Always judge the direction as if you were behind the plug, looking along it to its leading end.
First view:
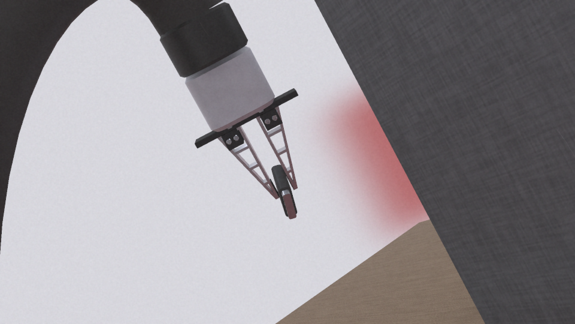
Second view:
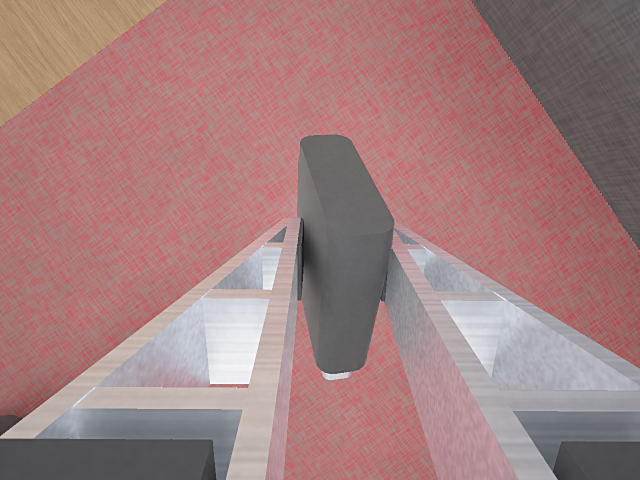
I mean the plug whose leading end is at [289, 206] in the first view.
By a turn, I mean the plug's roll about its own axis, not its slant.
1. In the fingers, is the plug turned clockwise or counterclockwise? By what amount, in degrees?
counterclockwise, 11°

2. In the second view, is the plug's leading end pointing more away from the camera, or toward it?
away
